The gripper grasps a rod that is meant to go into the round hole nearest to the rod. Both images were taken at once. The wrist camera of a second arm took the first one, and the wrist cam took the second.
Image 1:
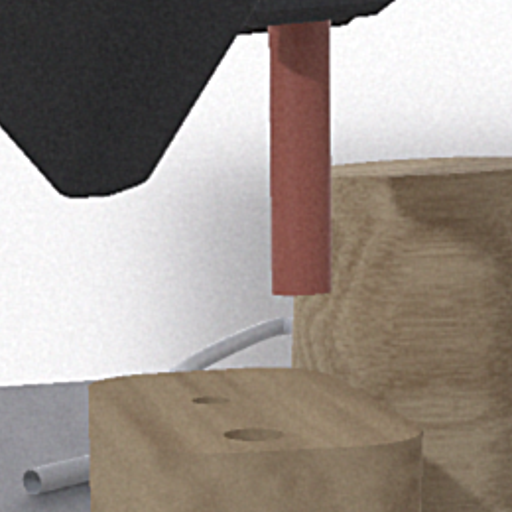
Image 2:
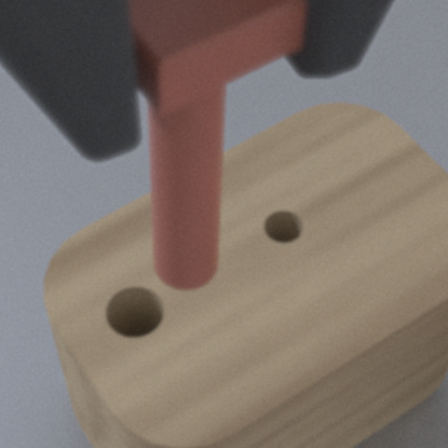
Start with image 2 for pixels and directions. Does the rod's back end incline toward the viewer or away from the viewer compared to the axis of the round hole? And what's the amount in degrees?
away, 1 degree
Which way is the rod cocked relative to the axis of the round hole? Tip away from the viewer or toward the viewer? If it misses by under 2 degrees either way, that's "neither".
neither
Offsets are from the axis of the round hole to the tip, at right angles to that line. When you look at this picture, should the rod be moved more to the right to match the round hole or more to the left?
left
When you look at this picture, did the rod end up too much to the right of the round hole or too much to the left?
right
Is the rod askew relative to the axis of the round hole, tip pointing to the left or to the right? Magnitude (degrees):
left, 2 degrees
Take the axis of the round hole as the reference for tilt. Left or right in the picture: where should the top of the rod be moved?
Left
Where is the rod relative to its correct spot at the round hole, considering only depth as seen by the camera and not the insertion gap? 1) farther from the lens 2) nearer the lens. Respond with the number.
2
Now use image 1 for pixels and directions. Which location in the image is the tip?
(301, 292)
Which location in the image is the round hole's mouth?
(253, 434)
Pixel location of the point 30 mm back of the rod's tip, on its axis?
(299, 33)
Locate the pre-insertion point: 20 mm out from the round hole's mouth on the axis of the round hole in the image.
(254, 266)
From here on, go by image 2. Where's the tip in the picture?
(185, 263)
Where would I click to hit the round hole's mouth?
(134, 311)
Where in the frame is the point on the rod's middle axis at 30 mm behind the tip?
(186, 61)
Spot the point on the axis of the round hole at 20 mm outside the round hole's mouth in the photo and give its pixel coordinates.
(121, 216)
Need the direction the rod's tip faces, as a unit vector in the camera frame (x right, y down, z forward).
[0.00, 0.60, 0.80]
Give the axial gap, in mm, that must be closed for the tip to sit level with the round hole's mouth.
16 mm
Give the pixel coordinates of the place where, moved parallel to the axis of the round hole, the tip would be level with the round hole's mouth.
(190, 336)
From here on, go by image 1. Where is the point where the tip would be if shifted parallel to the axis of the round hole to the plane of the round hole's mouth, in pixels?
(300, 425)
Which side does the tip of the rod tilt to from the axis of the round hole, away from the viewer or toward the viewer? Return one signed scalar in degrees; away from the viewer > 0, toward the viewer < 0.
-2
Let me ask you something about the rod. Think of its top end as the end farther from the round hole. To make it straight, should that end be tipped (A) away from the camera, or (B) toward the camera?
B
